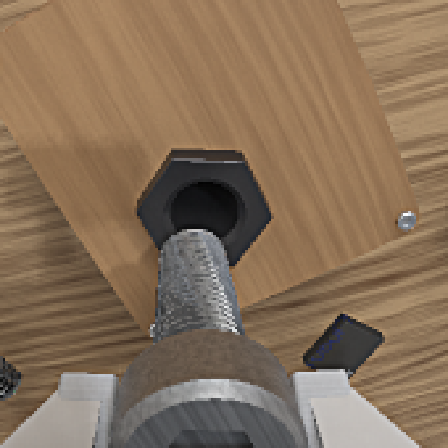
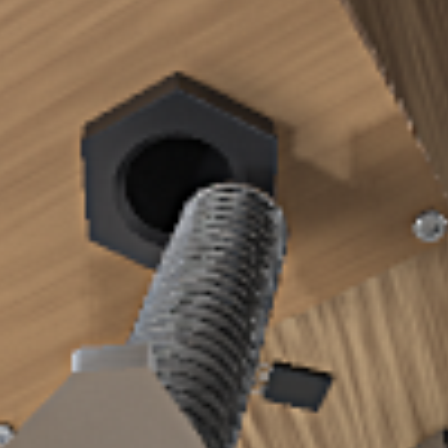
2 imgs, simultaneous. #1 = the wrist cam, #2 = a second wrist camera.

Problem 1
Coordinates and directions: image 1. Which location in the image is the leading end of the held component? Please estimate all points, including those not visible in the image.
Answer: (192, 259)
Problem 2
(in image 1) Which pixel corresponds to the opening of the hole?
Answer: (204, 216)
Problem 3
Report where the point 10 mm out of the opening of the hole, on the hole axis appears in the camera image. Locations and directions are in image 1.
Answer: (206, 232)
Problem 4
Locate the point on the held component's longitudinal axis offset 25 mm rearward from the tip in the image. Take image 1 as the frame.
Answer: (195, 293)
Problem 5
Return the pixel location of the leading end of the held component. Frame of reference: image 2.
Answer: (235, 228)
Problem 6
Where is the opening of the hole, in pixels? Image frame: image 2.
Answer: (180, 191)
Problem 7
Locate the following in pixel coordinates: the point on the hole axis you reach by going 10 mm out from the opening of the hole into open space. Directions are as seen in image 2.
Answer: (179, 218)
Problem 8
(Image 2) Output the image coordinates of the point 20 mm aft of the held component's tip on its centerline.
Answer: (215, 289)
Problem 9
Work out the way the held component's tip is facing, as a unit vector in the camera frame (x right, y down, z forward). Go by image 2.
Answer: [0.25, -0.49, 0.84]
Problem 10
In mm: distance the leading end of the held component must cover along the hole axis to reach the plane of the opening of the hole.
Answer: 9 mm
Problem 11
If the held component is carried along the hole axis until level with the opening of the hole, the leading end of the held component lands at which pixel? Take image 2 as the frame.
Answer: (233, 206)
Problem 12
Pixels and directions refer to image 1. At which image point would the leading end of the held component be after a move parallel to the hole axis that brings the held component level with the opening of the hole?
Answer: (192, 244)
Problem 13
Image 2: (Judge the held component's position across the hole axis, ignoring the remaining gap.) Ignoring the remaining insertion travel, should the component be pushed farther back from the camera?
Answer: No.
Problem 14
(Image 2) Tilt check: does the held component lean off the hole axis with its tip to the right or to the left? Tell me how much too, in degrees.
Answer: 11.9° right
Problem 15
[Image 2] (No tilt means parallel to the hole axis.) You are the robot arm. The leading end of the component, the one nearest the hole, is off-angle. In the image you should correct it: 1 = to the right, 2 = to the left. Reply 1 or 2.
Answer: 2
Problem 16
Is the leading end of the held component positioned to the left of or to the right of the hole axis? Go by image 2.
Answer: right
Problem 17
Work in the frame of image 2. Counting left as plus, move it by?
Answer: 10 mm
